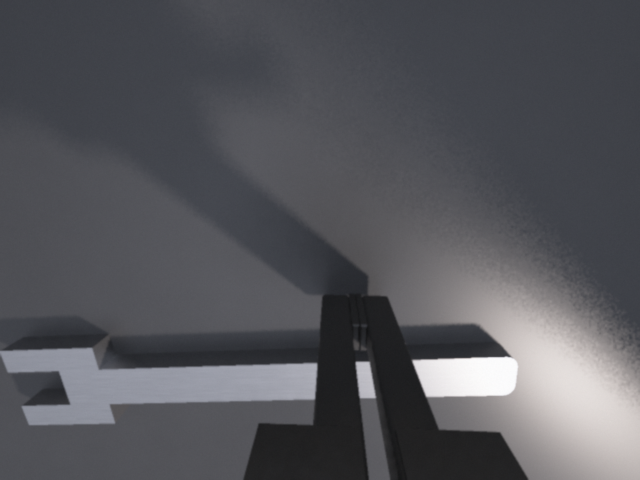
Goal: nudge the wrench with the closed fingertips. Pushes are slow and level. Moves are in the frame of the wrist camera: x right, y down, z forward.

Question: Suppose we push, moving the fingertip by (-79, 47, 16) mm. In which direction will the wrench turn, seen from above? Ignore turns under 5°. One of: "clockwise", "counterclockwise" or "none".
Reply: none

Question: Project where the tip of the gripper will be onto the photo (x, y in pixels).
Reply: (180, 397)

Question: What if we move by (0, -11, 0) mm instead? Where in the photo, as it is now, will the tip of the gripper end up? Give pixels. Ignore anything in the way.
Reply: (354, 276)
